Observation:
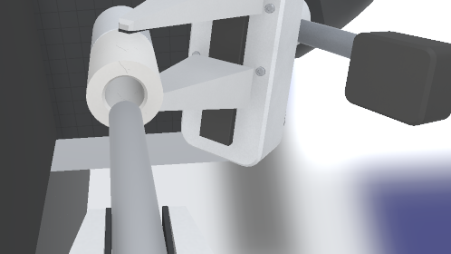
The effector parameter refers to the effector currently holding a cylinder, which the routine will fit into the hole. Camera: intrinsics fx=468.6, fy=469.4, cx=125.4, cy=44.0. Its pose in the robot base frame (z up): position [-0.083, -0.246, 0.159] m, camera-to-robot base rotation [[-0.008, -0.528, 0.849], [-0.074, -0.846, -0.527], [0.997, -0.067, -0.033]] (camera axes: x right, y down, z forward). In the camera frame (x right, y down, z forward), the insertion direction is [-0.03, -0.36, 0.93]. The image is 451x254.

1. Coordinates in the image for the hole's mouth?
(124, 96)
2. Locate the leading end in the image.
(125, 115)
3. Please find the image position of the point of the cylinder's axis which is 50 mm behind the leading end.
(134, 207)
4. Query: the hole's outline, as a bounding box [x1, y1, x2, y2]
[104, 77, 144, 113]
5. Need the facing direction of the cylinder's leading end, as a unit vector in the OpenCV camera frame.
[-0.05, -0.29, 0.96]
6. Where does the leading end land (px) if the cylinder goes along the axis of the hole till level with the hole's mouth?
(124, 108)
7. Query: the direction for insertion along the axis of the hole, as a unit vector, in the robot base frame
[0.98, -0.19, -0.04]
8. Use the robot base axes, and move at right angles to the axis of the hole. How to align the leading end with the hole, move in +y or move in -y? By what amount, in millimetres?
+y, 4.8 mm
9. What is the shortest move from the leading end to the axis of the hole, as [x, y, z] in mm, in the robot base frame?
[0.9, 4.8, 0.4]
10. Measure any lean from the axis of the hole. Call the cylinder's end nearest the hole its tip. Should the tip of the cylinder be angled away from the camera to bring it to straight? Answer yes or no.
no
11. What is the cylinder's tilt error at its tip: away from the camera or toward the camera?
The tip is off by 4° away from the camera.
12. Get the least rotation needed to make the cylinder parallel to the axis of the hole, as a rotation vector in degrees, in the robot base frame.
[0, -1, 4]
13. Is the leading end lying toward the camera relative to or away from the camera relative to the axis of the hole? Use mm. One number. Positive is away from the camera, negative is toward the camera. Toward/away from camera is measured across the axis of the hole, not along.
4.9
